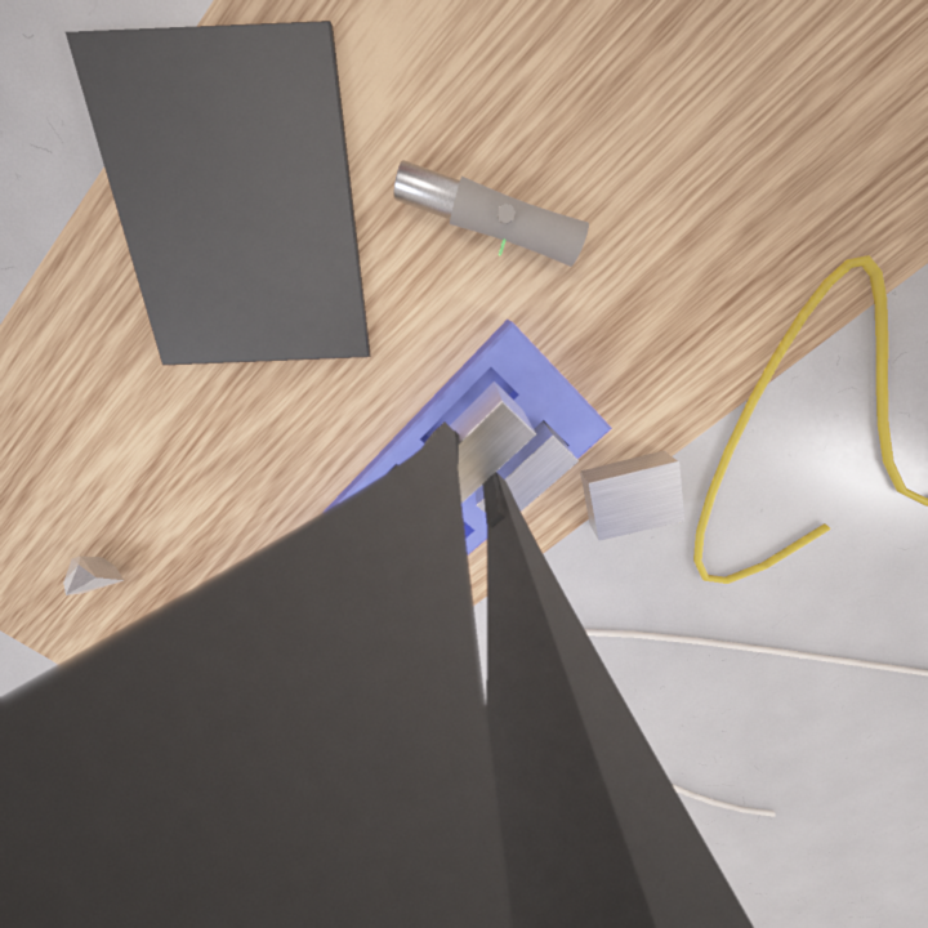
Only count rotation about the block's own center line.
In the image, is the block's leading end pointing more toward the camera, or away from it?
away
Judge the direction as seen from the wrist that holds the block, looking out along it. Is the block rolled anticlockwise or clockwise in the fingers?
anticlockwise
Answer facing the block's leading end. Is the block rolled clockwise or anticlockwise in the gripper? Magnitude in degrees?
clockwise, 2°
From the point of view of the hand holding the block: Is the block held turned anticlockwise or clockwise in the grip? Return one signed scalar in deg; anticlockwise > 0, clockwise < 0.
2
